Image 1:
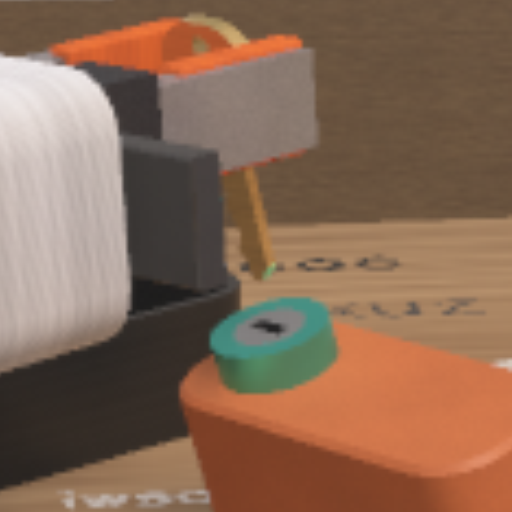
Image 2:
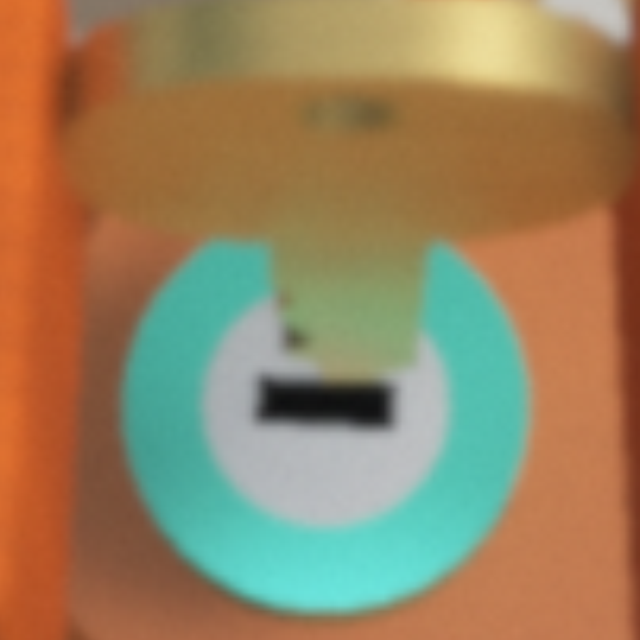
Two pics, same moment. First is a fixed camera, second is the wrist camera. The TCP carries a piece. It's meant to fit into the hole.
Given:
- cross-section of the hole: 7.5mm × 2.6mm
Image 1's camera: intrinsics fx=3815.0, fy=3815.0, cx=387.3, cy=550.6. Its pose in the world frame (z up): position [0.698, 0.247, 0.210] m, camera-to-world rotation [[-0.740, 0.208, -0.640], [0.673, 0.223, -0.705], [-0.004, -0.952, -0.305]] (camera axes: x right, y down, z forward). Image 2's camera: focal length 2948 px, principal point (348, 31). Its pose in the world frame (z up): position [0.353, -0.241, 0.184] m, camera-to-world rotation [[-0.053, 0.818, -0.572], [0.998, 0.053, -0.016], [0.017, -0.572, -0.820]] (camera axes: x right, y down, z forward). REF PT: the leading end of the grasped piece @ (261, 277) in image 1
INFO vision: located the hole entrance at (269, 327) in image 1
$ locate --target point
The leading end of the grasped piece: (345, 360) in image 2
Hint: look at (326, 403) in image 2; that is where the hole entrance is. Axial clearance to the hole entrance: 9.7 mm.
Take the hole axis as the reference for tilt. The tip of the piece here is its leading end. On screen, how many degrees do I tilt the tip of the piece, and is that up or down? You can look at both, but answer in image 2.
3°, up
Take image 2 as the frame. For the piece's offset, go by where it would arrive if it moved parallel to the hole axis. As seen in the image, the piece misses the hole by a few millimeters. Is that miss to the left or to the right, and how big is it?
To the right, 1 mm
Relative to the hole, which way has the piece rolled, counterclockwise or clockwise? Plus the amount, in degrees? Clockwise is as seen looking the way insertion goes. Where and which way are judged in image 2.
Counterclockwise, 3°
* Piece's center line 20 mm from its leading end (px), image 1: (236, 172)
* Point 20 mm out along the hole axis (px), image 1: (240, 225)
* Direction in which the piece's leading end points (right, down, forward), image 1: [0.20, 0.87, 0.46]
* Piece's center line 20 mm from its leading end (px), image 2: (346, 251)
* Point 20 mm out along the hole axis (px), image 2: (323, 327)
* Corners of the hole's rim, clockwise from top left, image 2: (257, 374), (398, 382), (395, 431), (253, 424)
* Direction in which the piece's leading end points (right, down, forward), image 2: [0.00, 0.34, 0.94]
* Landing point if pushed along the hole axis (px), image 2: (345, 395)
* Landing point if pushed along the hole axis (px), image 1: (275, 327)
